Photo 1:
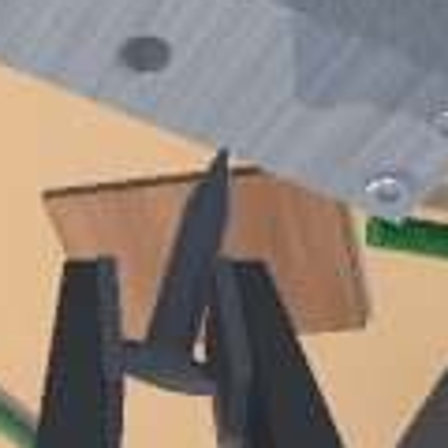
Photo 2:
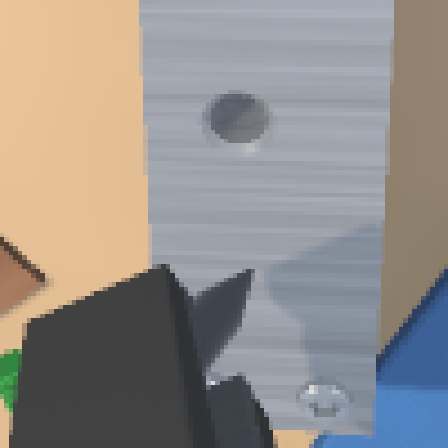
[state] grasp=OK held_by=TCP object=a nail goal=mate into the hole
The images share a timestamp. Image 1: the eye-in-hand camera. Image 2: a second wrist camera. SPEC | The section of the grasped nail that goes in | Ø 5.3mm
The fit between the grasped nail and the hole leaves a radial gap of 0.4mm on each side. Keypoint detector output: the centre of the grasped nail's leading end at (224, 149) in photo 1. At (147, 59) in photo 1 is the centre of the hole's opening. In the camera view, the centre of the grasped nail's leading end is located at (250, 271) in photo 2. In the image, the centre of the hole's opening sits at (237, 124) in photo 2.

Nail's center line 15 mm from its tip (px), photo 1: (190, 269)
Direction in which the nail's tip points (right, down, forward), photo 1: [0.31, -0.82, 0.48]
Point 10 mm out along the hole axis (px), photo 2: (231, 181)
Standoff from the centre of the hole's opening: 11.9 mm
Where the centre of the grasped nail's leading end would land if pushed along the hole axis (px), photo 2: (256, 200)
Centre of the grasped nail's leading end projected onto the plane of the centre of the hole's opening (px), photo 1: (224, 78)

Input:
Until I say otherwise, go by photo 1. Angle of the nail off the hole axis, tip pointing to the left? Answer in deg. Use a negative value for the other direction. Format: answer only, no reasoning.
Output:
-13.2

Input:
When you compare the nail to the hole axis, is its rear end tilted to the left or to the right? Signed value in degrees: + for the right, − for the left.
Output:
-13.2

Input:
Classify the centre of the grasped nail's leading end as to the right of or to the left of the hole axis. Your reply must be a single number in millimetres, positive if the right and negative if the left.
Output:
9.3

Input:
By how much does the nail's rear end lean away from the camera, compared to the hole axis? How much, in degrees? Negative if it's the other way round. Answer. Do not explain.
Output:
17.6

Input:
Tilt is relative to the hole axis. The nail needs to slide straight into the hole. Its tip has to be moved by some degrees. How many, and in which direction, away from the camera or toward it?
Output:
17.6 degrees, away from the camera.

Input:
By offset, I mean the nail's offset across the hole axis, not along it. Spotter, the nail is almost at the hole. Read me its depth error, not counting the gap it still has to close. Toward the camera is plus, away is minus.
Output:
-2.6 mm

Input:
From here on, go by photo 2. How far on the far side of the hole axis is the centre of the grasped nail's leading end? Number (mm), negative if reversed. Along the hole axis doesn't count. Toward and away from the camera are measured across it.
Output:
9.3

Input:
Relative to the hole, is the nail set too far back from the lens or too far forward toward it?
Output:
Too far back from the lens, 9.3 mm.
